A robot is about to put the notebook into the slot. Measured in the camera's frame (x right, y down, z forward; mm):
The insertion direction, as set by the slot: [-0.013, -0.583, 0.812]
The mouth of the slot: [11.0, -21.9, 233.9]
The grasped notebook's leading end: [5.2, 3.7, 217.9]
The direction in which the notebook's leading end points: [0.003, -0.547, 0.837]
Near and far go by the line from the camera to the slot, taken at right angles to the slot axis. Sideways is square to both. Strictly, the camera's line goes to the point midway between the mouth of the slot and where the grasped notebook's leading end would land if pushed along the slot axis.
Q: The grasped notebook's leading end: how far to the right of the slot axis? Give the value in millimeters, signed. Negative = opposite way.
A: -7

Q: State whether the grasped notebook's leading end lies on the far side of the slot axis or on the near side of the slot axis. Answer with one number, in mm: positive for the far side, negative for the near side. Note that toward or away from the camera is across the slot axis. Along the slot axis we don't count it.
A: 11

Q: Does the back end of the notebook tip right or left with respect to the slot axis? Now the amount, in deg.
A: 1° left

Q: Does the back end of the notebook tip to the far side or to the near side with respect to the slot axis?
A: near side
